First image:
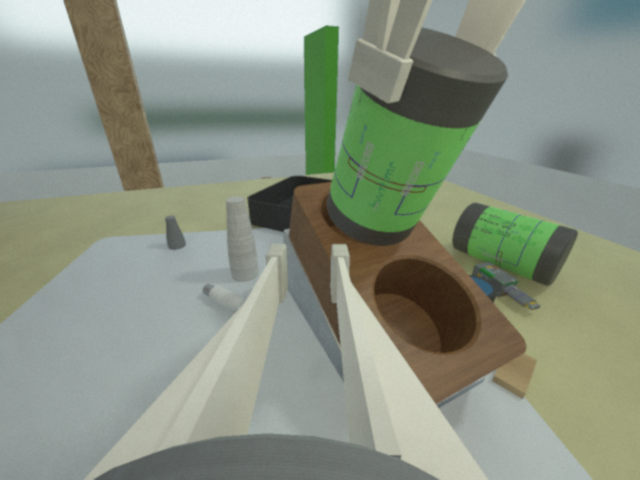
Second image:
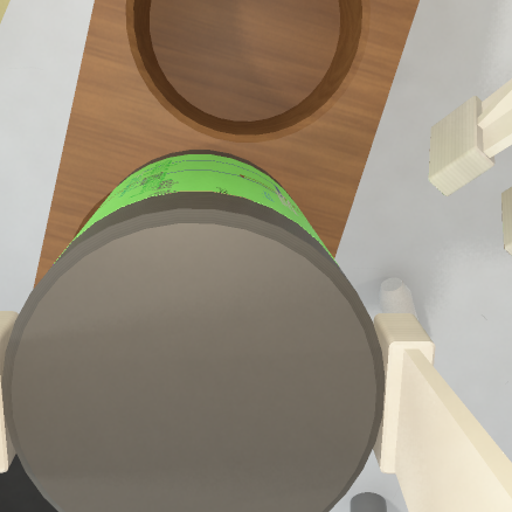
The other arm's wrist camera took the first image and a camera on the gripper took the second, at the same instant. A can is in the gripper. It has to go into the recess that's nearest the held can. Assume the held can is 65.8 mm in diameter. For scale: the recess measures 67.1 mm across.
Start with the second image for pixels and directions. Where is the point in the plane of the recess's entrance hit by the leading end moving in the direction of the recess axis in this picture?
(201, 249)
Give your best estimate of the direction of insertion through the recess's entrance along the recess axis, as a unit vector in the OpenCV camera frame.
[-0.01, -0.30, 0.95]
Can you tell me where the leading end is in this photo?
(200, 258)
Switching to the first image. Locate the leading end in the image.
(369, 212)
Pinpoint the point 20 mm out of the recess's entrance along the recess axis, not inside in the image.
(370, 191)
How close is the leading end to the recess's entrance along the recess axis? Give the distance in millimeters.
11.5 mm
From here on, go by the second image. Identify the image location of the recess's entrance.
(177, 282)
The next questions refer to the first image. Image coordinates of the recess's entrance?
(362, 211)
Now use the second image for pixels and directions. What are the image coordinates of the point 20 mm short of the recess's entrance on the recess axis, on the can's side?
(172, 302)
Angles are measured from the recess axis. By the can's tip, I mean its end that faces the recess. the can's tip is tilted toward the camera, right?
no
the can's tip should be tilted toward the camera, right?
yes
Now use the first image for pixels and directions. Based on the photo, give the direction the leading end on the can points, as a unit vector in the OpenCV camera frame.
[-0.18, 0.64, 0.75]
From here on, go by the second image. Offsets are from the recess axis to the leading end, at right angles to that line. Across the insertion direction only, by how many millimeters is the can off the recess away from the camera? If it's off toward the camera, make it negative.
-12.4 mm
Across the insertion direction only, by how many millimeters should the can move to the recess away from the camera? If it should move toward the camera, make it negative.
+12.4 mm
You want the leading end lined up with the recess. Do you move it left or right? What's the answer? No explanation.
Left
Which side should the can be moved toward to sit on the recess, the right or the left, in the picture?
left
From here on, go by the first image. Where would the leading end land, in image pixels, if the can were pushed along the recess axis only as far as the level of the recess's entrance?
(365, 223)
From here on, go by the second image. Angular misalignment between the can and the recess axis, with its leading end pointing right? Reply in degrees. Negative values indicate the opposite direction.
-1
